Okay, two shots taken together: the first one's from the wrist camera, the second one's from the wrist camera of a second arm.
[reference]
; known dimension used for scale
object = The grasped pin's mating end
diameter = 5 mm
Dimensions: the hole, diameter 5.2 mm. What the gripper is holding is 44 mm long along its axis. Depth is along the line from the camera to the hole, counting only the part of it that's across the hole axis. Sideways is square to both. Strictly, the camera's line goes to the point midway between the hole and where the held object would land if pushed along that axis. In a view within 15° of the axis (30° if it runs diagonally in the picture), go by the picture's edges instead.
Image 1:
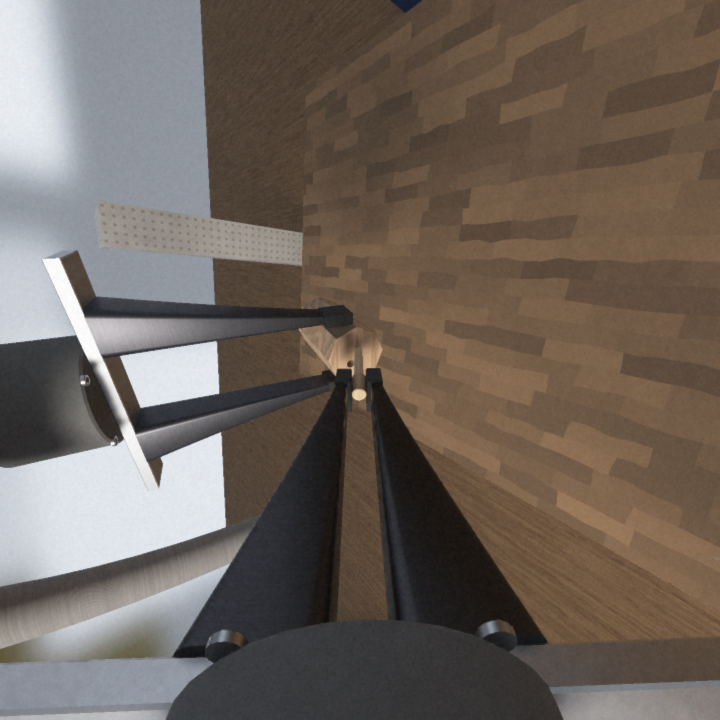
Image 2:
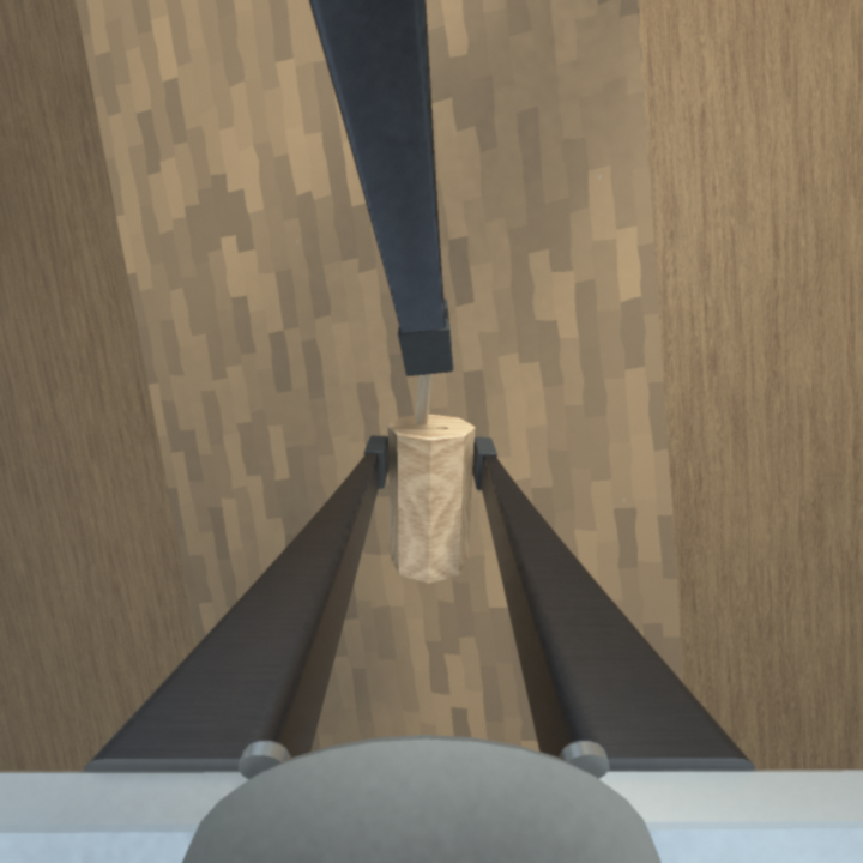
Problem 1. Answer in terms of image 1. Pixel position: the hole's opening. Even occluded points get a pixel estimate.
(350,363)
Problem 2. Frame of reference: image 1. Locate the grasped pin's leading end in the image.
(358,350)
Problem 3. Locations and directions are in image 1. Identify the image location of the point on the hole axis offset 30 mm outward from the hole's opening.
(374,387)
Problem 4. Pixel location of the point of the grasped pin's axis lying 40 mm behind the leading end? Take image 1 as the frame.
(359,390)
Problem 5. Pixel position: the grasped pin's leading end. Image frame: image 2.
(422,422)
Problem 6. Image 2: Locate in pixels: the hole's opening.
(442,427)
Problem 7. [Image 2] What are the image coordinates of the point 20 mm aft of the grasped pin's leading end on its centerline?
(424,383)
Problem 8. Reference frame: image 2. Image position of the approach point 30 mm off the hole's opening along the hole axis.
(444,354)
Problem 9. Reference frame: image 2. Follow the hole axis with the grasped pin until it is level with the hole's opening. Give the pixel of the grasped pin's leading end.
(422,424)
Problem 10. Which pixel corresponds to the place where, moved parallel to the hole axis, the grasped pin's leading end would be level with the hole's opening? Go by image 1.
(357,349)
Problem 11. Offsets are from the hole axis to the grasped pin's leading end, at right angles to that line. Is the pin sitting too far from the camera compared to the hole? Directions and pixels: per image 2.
Yes
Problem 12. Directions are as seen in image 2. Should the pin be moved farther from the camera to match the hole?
No
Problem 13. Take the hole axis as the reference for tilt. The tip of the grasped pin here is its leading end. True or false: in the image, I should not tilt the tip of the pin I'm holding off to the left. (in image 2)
True
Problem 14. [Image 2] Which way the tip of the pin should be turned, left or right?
It should be turned to the right.
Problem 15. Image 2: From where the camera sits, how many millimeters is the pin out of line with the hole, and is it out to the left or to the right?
8.6 mm, to the left
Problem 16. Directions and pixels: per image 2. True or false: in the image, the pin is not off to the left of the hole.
False
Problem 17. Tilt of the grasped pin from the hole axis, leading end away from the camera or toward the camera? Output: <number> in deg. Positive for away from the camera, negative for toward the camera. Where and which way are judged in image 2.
26.1
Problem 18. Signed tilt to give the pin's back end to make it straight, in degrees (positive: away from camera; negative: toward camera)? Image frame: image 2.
+26.1°
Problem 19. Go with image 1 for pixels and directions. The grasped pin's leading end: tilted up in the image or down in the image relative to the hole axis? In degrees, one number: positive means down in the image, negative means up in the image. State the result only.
-21.9
